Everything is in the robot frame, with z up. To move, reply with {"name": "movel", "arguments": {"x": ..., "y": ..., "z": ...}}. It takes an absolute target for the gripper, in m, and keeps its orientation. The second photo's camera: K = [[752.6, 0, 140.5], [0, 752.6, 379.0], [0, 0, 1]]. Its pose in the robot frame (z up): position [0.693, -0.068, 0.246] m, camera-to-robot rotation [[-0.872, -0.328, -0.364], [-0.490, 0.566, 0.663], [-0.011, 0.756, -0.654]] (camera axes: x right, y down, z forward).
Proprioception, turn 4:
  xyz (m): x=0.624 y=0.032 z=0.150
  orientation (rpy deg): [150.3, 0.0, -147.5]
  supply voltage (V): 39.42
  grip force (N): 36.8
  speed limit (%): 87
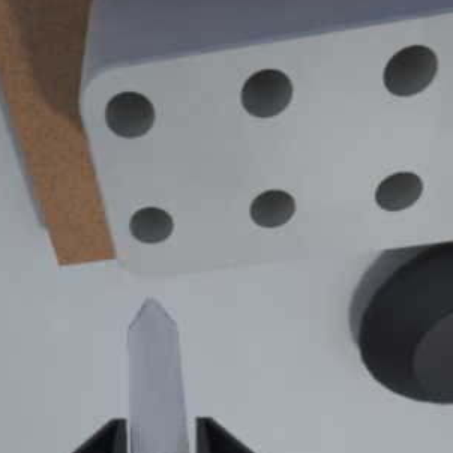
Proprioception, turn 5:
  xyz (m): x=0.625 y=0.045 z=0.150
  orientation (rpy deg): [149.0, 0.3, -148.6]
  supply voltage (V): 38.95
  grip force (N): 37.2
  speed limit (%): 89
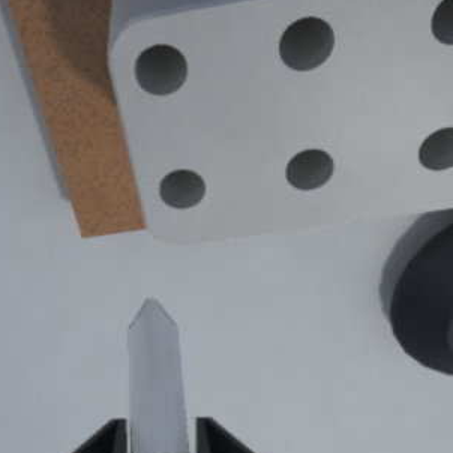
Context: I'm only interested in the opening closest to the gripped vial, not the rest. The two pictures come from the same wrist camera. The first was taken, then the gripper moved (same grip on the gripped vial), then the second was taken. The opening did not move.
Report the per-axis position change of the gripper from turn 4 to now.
x=0.001 y=0.013 z=0.000

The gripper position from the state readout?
x=0.625 y=0.045 z=0.150
